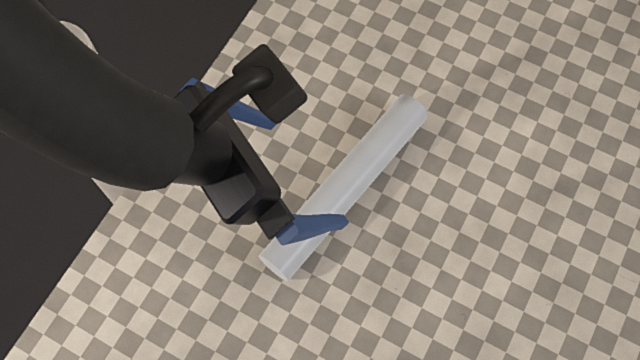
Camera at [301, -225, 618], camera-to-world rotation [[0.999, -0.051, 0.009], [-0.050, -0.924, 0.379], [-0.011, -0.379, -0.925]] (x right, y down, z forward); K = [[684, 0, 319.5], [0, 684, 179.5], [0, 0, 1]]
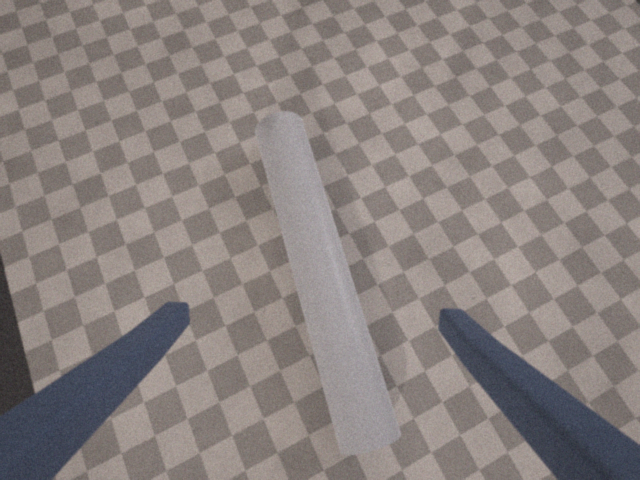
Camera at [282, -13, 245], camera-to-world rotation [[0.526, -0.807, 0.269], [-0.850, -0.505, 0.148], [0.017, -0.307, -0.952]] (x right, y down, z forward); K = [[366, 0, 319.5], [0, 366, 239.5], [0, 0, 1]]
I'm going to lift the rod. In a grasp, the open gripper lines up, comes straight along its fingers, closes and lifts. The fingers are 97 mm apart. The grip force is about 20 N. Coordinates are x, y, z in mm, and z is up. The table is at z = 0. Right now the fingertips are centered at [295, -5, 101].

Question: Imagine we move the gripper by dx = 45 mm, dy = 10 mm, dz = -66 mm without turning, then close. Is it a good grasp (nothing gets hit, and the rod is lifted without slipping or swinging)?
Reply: No.

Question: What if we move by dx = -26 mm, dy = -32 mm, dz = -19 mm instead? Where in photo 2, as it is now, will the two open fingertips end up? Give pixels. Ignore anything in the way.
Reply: [226, 417] and [465, 422]

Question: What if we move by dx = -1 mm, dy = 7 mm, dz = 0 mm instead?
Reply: [173, 306] and [421, 312]

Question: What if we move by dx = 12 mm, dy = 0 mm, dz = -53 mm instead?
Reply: [235, 305] and [416, 310]

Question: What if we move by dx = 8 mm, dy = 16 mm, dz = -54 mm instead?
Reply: [207, 297] and [387, 301]

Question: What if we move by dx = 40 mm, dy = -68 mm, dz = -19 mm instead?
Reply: [383, 323] and [602, 329]

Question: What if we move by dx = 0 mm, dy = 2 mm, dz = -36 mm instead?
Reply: [210, 320] and [411, 325]

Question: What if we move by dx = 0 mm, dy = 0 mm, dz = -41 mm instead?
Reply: [216, 323] and [412, 328]

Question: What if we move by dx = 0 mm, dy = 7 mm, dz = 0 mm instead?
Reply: [175, 305] and [423, 311]
